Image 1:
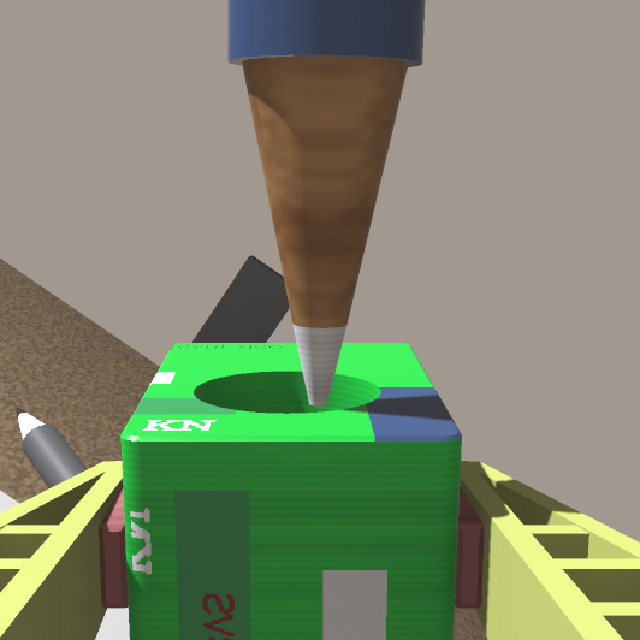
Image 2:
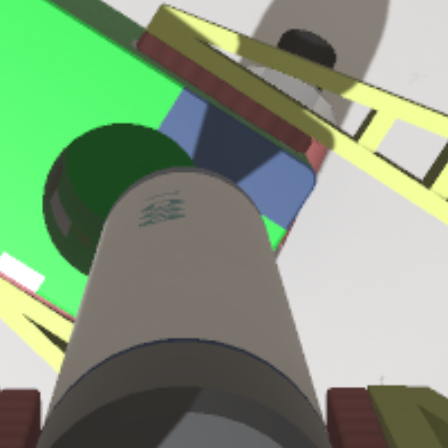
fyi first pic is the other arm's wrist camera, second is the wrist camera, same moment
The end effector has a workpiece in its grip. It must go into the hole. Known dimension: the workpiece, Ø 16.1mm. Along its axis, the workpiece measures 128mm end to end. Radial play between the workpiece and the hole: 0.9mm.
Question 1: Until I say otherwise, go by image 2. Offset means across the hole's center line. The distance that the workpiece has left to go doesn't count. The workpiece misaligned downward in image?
Yes
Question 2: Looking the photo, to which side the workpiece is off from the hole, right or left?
Right
